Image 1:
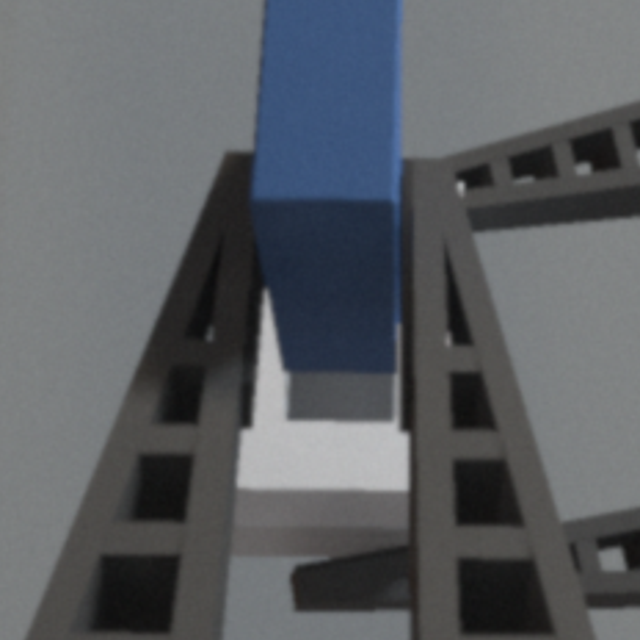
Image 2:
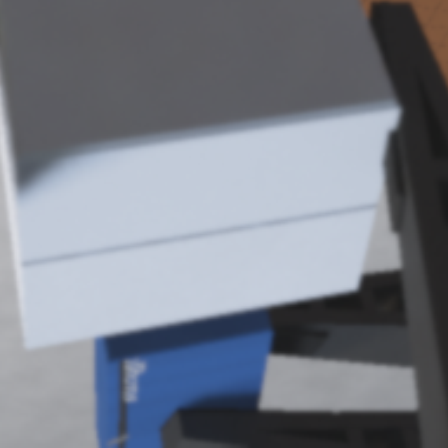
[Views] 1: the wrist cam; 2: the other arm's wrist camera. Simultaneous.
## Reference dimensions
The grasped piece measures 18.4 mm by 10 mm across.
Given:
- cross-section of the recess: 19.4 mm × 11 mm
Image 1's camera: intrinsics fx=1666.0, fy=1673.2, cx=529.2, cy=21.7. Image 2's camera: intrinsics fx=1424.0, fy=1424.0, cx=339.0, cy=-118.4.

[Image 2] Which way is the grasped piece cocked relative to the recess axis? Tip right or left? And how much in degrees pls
0°
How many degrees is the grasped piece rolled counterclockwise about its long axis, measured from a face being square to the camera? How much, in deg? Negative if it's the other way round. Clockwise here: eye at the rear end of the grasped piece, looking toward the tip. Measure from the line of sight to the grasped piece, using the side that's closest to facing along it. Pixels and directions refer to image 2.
-15
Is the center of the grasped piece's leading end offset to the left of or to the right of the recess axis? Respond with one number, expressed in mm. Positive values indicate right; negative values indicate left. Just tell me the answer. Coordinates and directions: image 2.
1.7
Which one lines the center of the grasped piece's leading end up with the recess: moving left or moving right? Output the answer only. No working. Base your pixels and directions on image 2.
left
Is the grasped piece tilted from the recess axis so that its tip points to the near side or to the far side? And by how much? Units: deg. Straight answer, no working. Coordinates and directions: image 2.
near side, 2°
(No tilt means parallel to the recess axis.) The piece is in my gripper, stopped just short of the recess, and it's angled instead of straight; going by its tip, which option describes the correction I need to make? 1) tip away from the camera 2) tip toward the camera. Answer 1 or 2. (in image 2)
1
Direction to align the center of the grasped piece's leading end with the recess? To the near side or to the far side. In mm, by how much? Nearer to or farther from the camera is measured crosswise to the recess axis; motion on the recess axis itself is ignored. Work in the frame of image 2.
near side, 0.4 mm
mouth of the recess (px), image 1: (342, 326)
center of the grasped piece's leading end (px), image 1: (344, 275)
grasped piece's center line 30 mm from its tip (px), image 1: (332, 132)
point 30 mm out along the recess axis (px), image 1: (346, 206)
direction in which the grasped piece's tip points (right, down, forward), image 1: [-0.07, 0.49, 0.87]
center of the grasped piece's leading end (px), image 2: (182, 305)
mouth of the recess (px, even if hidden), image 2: (173, 213)
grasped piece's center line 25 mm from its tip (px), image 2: (174, 403)
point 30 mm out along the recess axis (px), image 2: (163, 359)
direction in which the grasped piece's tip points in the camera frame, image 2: [0.12, -0.70, -0.71]
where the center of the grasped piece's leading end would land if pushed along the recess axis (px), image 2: (190, 211)
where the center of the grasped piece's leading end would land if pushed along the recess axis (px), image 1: (342, 343)
